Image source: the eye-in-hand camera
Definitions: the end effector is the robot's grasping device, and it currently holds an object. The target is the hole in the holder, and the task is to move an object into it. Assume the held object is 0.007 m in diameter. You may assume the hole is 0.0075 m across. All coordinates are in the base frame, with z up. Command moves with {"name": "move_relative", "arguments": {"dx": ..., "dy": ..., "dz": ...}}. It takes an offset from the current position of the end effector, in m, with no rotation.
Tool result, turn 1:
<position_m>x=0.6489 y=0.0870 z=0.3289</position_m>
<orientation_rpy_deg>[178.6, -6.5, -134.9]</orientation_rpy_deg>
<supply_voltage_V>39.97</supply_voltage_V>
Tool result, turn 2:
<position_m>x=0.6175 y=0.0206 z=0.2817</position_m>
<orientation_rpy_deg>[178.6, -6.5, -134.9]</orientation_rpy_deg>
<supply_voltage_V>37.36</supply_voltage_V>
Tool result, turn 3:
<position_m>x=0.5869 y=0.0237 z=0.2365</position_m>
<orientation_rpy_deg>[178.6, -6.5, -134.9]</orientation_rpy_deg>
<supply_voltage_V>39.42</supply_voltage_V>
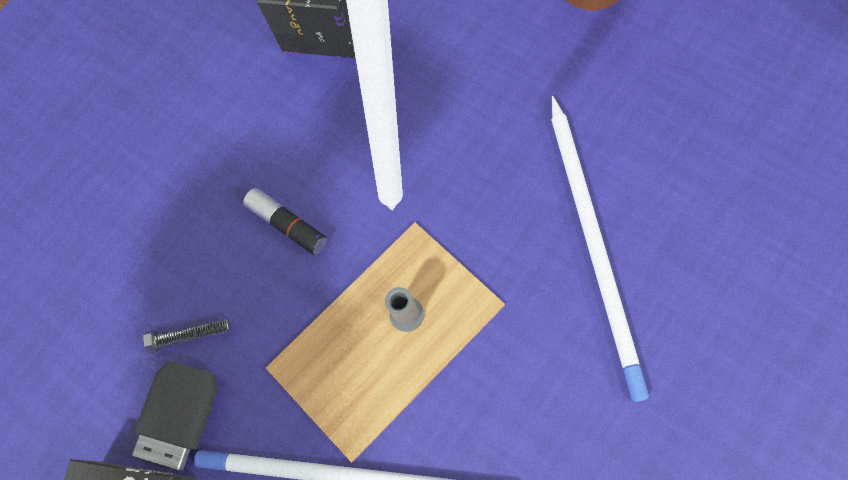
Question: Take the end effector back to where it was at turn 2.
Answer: {"name": "move_relative", "arguments": {"dx": 0.0306, "dy": -0.0031, "dz": 0.0452}}
